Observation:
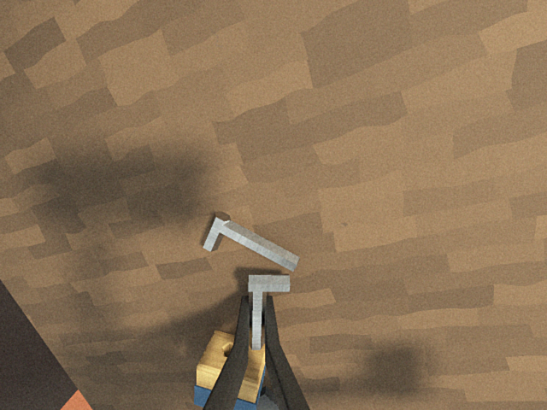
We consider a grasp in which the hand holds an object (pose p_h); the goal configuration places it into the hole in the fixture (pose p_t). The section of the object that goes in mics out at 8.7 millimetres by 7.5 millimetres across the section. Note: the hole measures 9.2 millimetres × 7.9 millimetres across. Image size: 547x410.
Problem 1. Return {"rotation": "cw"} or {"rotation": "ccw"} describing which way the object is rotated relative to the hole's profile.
{"rotation": "ccw"}
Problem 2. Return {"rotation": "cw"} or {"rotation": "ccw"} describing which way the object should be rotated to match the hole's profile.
{"rotation": "cw"}
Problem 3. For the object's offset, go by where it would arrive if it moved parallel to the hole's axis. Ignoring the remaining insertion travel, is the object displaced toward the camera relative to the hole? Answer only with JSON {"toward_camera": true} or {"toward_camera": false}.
{"toward_camera": true}
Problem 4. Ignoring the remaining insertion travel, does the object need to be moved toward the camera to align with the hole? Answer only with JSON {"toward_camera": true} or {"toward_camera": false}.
{"toward_camera": false}
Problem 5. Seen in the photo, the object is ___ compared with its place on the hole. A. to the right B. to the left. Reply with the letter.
A
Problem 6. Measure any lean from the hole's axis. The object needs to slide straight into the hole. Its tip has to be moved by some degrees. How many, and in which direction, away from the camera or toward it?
2 degrees, toward the camera.
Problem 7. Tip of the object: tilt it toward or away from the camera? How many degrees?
Toward, 2°
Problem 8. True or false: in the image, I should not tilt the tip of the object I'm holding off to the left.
False
